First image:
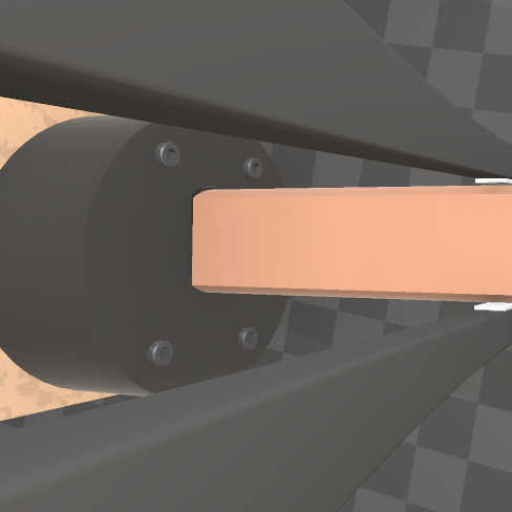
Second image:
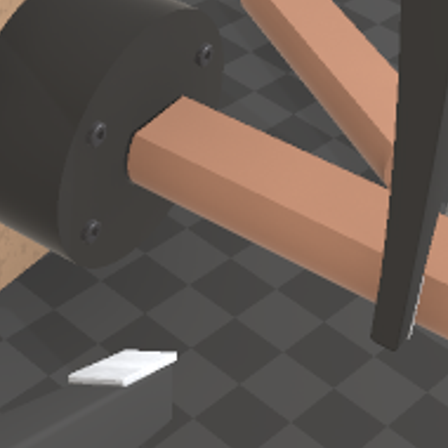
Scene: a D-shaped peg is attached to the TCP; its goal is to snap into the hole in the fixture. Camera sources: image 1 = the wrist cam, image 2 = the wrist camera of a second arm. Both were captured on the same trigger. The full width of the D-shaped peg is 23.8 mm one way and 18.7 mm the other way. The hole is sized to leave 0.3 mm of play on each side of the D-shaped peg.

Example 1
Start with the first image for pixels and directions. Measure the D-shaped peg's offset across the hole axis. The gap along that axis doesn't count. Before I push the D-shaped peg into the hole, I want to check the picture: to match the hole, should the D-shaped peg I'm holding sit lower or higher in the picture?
higher
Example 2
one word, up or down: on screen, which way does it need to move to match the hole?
up
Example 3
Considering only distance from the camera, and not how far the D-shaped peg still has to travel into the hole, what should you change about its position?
Move it farther from the camera
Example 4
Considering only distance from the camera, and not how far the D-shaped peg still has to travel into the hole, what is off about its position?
It is too close to the camera
